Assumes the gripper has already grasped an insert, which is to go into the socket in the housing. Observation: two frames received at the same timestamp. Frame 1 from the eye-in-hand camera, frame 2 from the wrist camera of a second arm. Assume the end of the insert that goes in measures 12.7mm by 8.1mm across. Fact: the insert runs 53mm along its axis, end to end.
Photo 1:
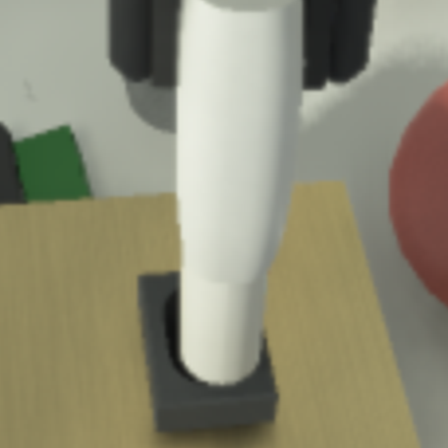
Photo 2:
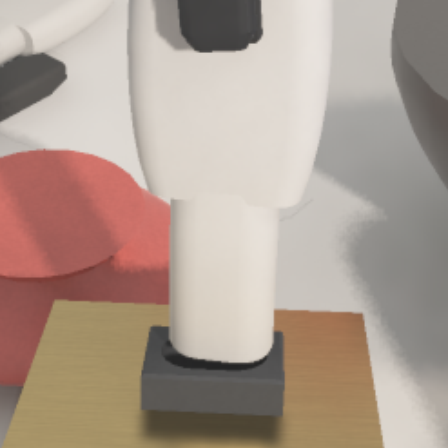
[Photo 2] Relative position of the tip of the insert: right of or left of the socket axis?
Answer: right
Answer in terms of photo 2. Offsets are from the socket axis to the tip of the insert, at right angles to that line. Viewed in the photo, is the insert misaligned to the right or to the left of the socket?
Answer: Right
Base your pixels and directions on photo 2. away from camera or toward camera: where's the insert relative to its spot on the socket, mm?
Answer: away from camera, 1.3 mm
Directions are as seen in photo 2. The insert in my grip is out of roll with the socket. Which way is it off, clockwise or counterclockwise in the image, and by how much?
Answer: Clockwise, by 8°.
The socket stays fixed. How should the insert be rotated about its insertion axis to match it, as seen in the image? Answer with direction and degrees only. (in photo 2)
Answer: counterclockwise 8 degrees
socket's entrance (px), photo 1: (206, 331)
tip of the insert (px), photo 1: (219, 334)
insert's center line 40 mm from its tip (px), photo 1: (236, 56)
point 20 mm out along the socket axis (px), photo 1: (218, 208)
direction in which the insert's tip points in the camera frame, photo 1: [-0.01, 0.68, 0.73]
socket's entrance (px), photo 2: (214, 351)
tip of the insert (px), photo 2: (220, 343)
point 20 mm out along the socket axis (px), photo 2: (218, 200)
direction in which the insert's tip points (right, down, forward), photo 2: [0.00, 0.89, 0.46]
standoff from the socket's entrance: 0.3 mm
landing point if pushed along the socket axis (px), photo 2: (220, 346)
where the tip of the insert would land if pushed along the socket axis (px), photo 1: (219, 336)
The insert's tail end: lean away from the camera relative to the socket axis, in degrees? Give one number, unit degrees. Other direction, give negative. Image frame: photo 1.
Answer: 0
